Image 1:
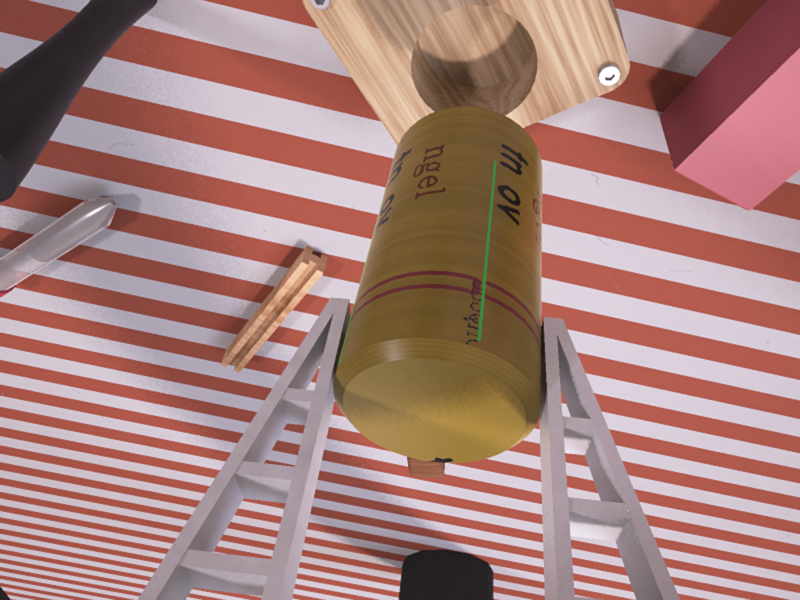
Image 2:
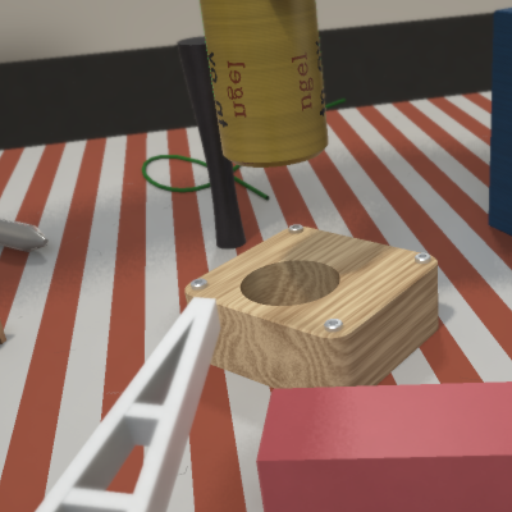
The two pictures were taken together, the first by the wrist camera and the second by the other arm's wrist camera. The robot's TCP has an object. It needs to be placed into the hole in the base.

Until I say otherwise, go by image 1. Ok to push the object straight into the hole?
No. Tilt the object's tail end 2° right, pivoting on its tip. Then guide it straight in.
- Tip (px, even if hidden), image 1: (467, 167)
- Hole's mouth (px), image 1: (473, 68)
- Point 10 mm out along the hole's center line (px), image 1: (471, 88)
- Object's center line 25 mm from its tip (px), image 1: (456, 244)
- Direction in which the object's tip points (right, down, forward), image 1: [0.15, -0.73, 0.67]
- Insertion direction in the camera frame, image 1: [0.11, -0.73, 0.67]
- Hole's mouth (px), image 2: (290, 281)
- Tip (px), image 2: (276, 153)
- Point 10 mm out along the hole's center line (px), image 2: (287, 254)
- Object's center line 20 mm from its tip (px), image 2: (268, 86)
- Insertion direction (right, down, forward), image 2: [0.06, 0.87, 0.48]
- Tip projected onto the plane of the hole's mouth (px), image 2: (290, 282)
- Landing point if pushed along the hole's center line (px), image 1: (474, 68)

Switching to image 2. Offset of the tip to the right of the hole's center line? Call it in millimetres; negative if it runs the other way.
0

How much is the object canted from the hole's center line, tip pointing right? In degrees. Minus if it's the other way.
1
